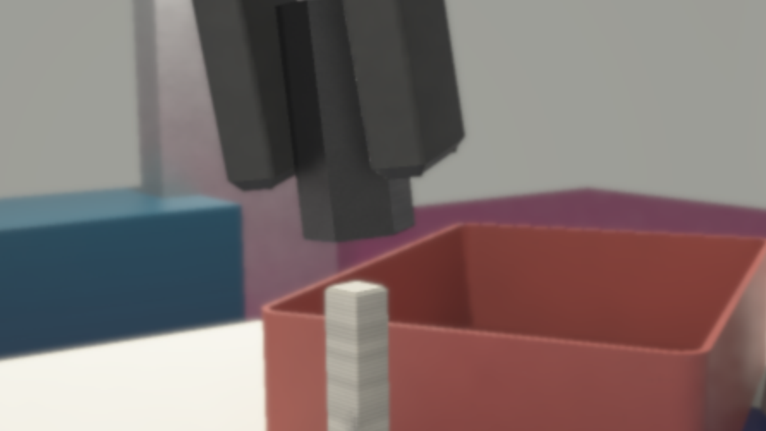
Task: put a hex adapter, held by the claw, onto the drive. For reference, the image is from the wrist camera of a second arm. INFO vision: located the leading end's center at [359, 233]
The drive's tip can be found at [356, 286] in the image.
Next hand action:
Tilt the hex adapter's top 6° to the right, pivoting on its leading end. Twist it 22° clockwise, as seen from its top. Shift the hex adapter 1 mm to the left and 2 mm away from the viewer. Then slide it straight on.
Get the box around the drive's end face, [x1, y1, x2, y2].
[328, 281, 383, 292]
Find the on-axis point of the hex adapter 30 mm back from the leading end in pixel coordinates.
[333, 10]
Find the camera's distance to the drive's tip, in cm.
15.1 cm
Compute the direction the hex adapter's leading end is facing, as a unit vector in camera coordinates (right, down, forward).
[0.12, 0.99, 0.11]
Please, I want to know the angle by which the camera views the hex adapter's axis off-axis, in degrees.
83°
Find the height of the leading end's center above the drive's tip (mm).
8 mm
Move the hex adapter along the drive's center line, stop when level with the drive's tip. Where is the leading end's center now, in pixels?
[360, 289]
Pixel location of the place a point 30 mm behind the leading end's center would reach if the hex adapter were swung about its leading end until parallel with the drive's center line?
[355, 8]
